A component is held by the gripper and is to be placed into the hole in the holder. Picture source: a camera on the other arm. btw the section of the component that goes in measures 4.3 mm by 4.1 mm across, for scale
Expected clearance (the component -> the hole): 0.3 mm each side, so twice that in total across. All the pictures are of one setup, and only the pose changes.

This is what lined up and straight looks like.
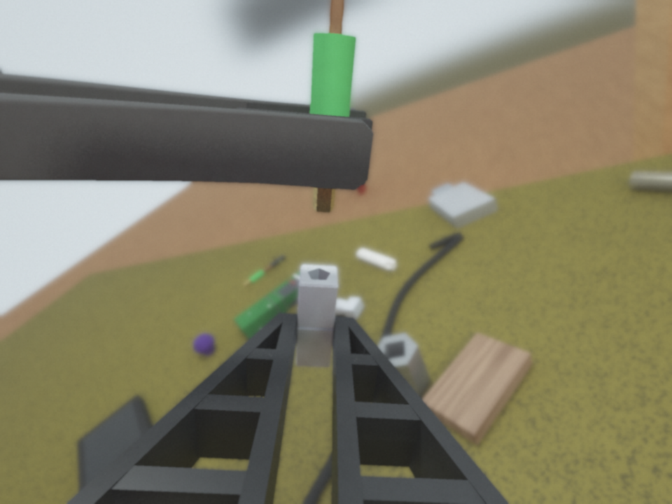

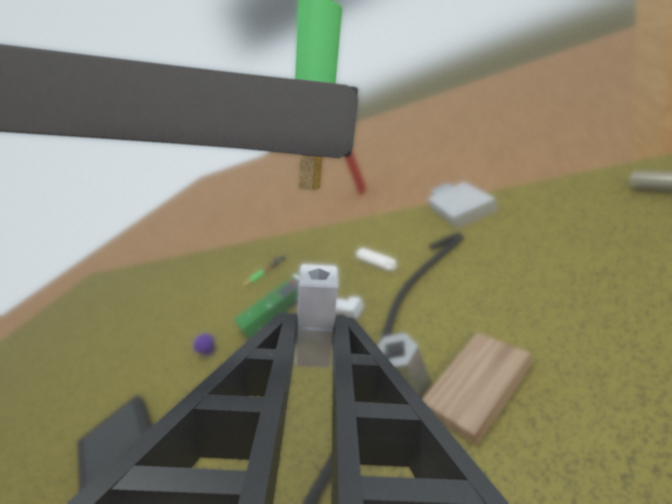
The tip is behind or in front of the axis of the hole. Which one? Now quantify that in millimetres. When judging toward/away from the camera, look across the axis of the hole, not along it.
0 mm

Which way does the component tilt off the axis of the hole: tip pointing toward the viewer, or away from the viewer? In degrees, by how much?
6° toward

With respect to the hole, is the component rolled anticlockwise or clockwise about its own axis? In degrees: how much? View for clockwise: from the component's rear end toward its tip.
17° clockwise
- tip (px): (308, 188)
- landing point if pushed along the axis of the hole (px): (304, 273)

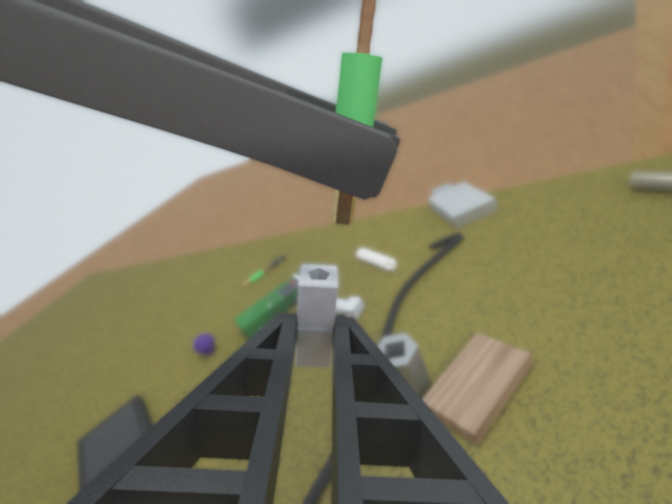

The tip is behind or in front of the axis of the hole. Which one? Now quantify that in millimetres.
0 mm

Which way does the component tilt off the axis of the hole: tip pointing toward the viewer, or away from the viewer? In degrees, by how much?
2° toward

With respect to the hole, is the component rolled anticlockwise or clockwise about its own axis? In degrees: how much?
2° clockwise
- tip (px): (342, 221)
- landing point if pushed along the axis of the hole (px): (337, 275)

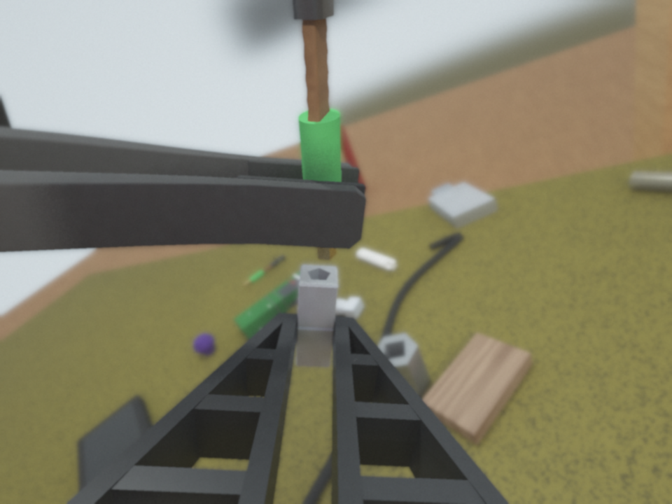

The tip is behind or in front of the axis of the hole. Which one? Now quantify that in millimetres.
2 mm behind

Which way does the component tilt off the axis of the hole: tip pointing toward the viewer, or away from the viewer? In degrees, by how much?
9° away

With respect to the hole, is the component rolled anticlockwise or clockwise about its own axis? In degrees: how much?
15° clockwise
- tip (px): (326, 255)
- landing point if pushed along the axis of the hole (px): (324, 270)

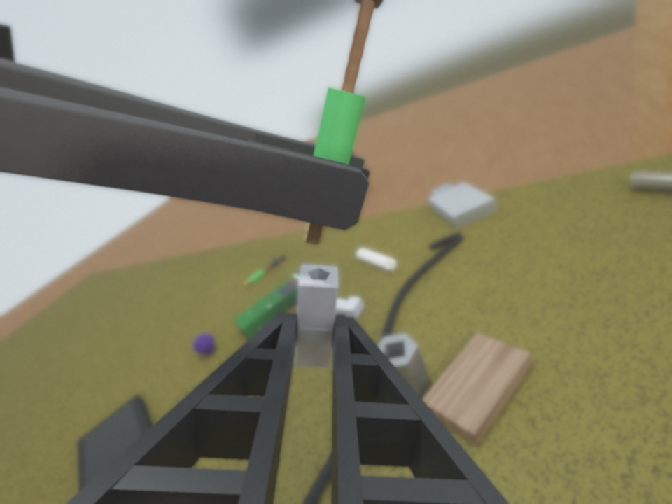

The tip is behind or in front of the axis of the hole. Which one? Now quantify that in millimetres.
1 mm behind

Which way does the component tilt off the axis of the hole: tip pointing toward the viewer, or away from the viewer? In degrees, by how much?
3° toward

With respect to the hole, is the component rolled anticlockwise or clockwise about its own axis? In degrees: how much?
1° clockwise
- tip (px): (312, 240)
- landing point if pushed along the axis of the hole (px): (310, 270)

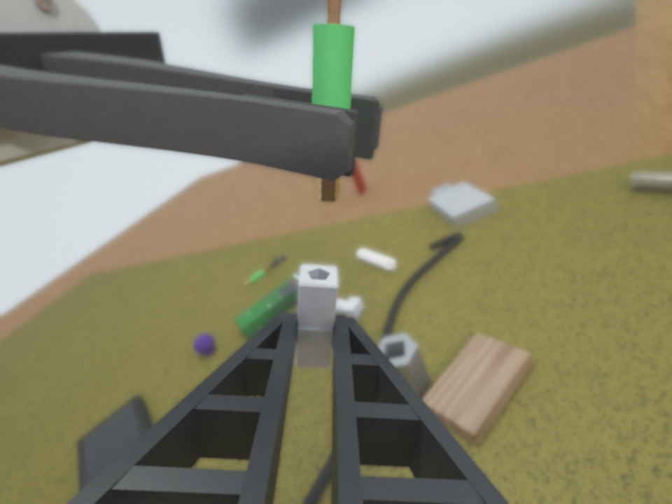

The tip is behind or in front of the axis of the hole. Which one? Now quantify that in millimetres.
2 mm behind

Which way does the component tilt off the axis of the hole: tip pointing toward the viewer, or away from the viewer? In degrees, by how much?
0°

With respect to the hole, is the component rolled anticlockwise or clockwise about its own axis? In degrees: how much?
2° clockwise
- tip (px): (328, 198)
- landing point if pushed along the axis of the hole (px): (323, 269)

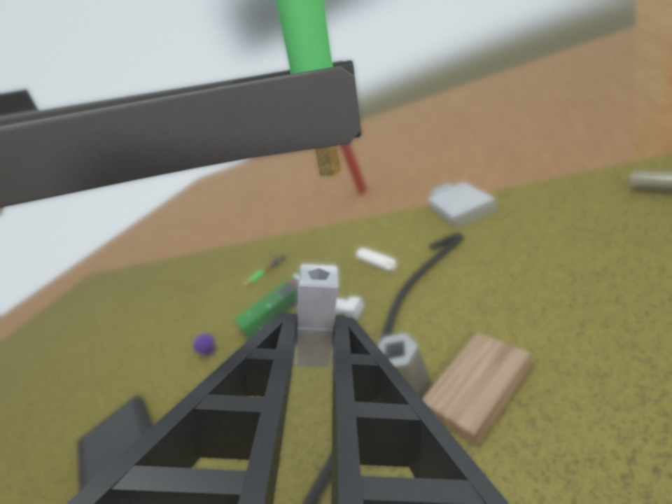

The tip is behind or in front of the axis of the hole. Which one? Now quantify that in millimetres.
2 mm behind

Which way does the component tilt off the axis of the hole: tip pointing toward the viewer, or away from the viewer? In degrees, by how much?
3° away

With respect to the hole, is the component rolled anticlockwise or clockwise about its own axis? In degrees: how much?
19° clockwise
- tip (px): (329, 172)
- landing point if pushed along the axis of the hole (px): (322, 270)

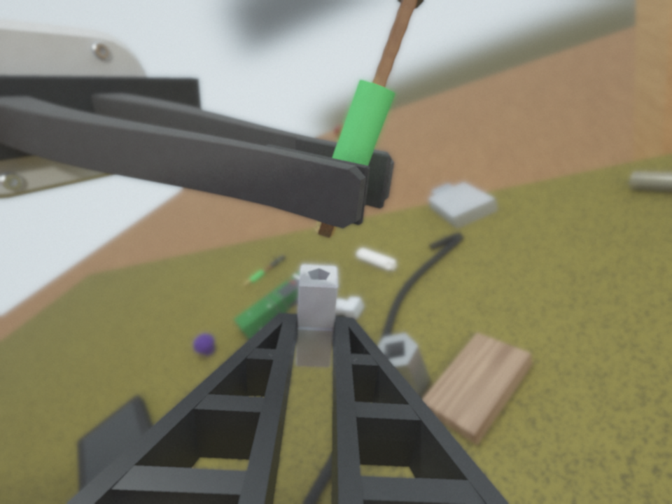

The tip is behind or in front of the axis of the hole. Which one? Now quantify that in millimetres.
1 mm behind

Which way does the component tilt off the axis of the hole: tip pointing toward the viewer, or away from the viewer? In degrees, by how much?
5° toward

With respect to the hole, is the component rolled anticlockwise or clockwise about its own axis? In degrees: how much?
2° clockwise
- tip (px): (323, 233)
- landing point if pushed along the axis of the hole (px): (321, 272)
